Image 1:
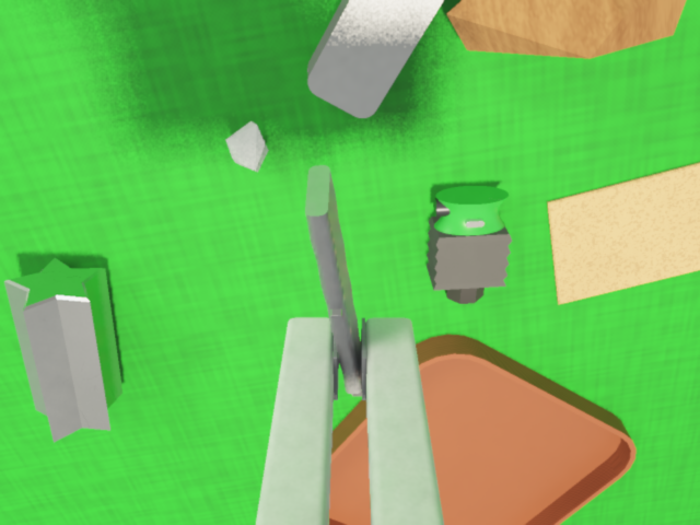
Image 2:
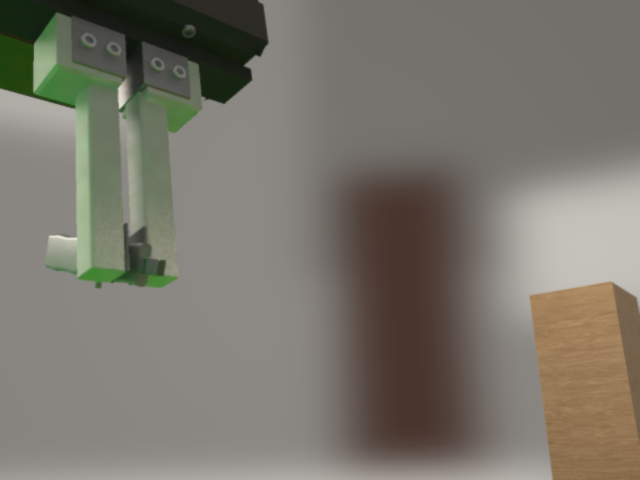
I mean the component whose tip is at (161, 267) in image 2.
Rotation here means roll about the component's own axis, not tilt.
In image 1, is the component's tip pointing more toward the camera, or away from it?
away
